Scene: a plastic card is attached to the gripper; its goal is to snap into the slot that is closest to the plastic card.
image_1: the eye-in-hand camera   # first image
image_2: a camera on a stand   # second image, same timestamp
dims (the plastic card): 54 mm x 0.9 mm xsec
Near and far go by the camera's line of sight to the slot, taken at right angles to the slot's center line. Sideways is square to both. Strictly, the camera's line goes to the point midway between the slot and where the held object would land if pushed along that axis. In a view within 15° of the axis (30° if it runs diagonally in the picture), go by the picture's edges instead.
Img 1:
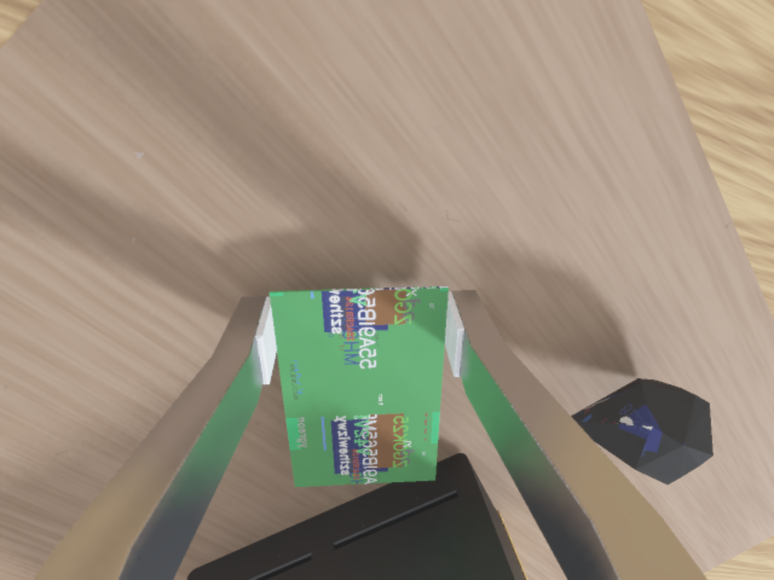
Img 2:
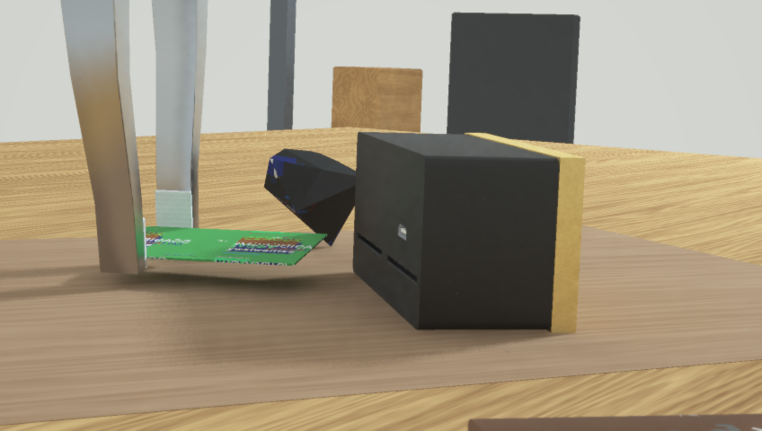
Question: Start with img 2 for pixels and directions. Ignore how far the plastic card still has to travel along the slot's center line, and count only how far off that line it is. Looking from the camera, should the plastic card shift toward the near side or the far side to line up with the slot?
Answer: Far side

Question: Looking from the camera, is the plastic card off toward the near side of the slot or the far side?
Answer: Near side

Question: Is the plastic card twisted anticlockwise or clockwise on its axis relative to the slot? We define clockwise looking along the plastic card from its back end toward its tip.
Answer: clockwise

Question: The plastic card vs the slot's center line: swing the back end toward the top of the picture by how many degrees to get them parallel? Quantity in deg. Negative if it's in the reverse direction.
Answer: -2

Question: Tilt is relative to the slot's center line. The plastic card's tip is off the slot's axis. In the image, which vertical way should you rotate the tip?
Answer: Up

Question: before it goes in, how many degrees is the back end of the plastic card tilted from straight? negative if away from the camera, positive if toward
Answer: -24°

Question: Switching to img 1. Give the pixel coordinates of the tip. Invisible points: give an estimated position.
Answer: [365, 483]

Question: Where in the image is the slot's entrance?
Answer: [394, 520]

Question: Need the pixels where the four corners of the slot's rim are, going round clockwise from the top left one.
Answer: [335, 543], [454, 492], [455, 496], [335, 547]

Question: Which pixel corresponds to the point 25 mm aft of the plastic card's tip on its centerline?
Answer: [364, 435]

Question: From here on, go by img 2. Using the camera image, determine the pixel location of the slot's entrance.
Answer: [368, 244]

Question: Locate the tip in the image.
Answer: [311, 249]

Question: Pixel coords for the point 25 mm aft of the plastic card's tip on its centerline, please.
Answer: [256, 246]

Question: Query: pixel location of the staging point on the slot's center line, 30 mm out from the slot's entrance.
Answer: [300, 243]

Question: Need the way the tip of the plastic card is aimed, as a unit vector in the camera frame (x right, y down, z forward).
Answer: [0.98, 0.04, -0.22]

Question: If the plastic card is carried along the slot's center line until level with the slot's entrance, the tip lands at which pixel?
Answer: [369, 249]

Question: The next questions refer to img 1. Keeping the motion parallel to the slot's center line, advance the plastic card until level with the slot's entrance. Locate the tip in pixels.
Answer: [391, 516]
